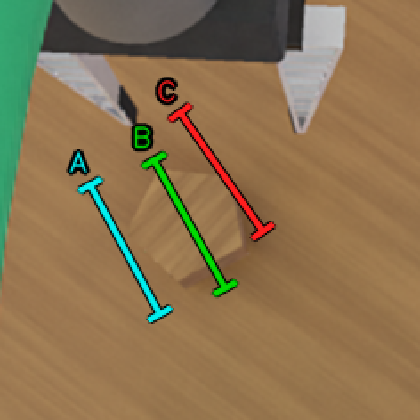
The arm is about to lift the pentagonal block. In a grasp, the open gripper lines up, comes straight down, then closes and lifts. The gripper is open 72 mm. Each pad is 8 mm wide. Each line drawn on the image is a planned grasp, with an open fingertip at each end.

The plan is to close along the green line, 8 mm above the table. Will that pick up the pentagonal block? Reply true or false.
true
